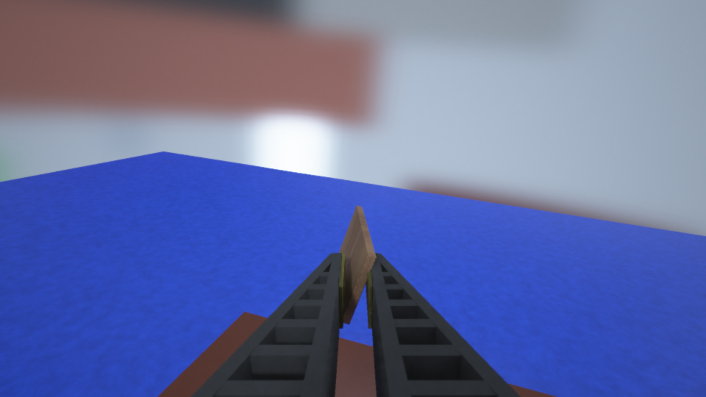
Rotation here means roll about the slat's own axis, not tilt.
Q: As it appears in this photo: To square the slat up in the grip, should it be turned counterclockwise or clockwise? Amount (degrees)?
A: 19.9° counterclockwise
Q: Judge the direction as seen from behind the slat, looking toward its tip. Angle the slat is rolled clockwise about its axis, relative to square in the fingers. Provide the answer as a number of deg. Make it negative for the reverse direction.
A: 19.9
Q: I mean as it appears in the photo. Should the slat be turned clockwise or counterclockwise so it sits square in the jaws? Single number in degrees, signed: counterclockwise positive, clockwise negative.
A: 19.9
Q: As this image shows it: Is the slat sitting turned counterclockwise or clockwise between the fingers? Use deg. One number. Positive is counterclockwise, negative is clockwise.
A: -19.9
